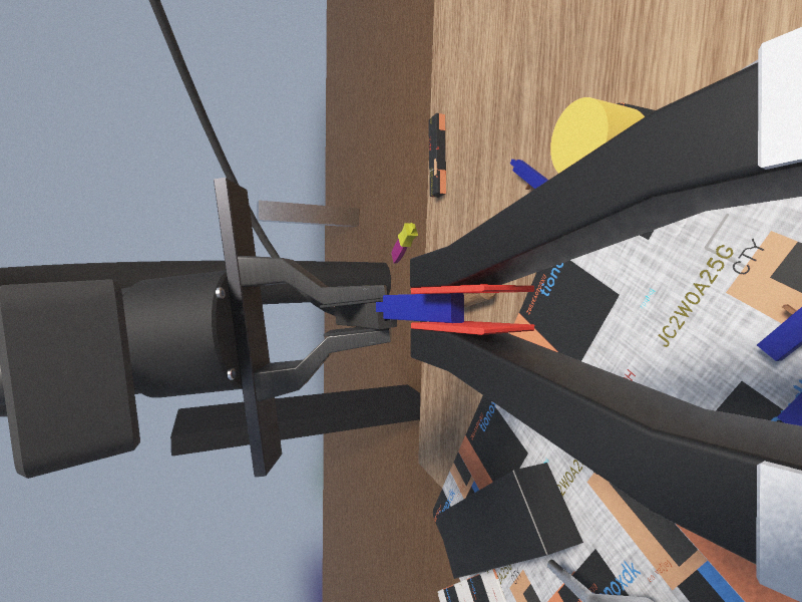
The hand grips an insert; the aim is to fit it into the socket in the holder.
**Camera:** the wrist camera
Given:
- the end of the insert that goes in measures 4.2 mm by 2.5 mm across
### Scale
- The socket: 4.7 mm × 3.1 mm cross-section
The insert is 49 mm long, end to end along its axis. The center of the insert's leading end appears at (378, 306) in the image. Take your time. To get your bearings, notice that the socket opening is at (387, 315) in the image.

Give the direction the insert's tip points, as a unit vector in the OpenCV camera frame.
[-0.55, -0.01, 0.83]

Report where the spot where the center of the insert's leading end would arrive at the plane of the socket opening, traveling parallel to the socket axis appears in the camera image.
(376, 306)

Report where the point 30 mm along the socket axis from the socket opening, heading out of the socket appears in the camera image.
(430, 317)

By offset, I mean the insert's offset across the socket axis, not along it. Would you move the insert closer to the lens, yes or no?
No

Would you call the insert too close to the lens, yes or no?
Yes

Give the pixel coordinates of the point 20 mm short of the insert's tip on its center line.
(405, 307)

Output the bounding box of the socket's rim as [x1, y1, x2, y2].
[383, 309, 390, 321]

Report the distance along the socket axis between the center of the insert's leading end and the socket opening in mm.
2 mm

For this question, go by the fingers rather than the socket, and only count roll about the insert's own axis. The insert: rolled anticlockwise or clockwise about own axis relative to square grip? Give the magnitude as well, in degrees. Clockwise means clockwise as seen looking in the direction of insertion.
Hard to tell from this view: somewhere between 19 degrees clockwise and 10 degrees anticlockwise. A closer look or another angle would help.

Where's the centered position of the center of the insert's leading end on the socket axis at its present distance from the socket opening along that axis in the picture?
(389, 315)

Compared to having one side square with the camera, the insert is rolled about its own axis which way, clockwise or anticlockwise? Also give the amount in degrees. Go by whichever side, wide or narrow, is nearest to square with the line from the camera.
Unclear from this view: probably between 18 degrees clockwise and 11 degrees anticlockwise. I'd look again from closer, or from another side.

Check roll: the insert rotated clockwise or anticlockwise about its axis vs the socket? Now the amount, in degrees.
Can't tell exactly from this view: probably between 29 degrees clockwise and 0 degrees. A closer look or another angle would help.

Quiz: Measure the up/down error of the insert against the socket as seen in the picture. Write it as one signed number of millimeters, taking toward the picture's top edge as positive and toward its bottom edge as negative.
+3 mm
